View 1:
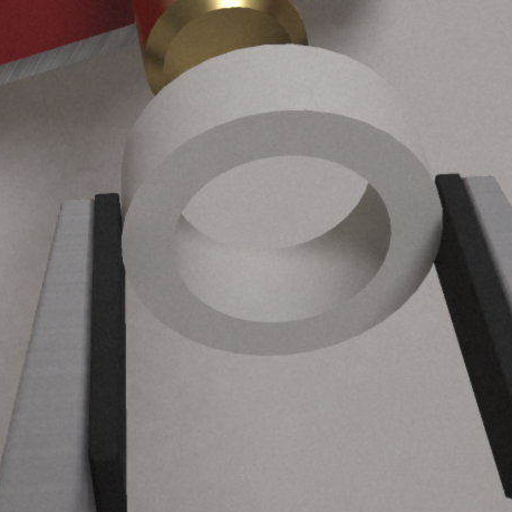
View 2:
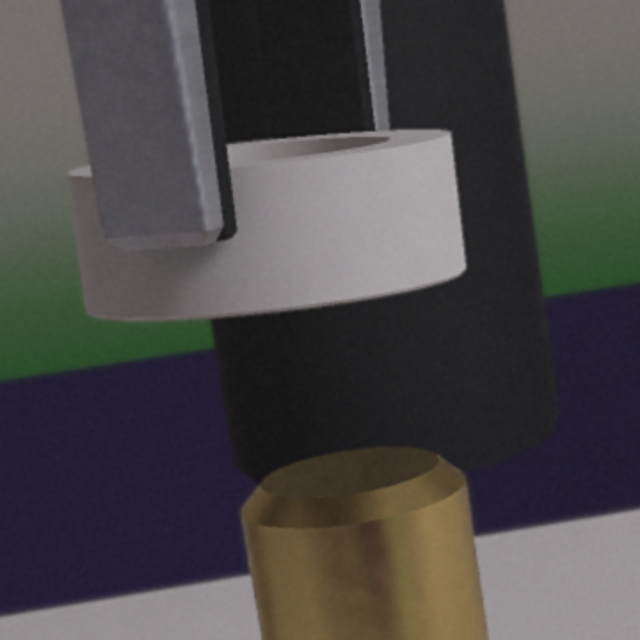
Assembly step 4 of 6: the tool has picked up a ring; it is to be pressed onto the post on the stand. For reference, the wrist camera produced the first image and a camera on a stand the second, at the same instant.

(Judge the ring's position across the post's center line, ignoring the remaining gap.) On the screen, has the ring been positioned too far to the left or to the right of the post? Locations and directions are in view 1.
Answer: It has been positioned too far to the right.
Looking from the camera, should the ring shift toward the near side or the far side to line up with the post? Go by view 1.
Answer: Near side
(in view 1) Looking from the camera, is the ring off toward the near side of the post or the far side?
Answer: Far side
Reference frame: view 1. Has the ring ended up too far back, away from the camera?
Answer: Yes
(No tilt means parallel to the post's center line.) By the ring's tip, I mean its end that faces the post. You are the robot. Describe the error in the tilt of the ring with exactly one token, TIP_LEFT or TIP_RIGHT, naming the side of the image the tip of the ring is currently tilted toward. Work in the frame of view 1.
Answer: TIP_RIGHT
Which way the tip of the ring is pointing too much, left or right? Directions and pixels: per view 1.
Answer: It points too much to the right.
